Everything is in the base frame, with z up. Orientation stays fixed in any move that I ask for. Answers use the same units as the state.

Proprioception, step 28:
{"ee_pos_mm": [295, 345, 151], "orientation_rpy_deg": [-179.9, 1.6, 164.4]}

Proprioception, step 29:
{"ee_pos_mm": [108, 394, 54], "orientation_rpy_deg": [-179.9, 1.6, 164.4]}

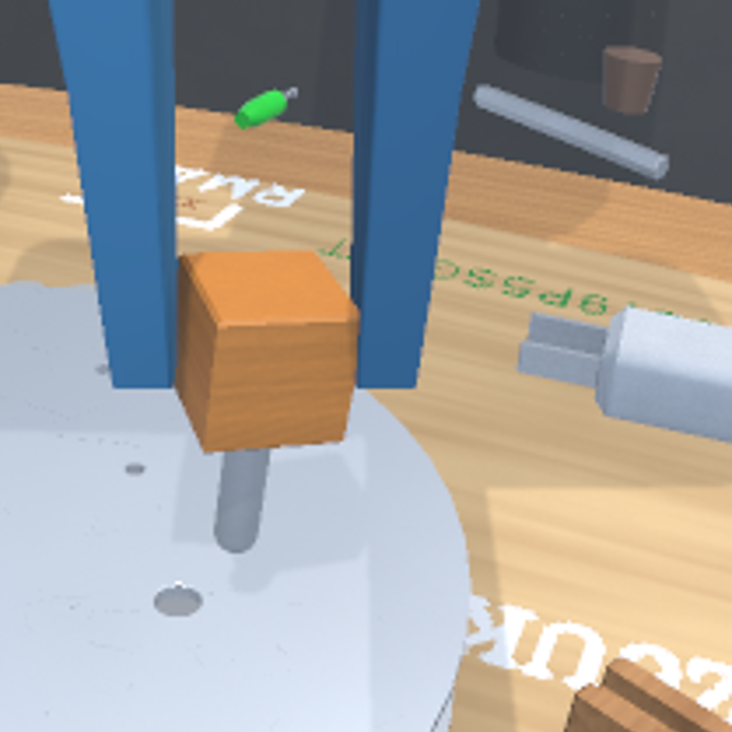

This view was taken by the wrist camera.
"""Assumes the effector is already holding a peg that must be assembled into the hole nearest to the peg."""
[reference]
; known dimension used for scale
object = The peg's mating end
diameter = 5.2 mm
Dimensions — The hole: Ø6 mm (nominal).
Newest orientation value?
[-179.9, 1.6, 164.4]
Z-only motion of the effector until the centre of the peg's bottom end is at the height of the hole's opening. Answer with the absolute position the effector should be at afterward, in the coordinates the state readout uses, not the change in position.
[108, 394, 43]
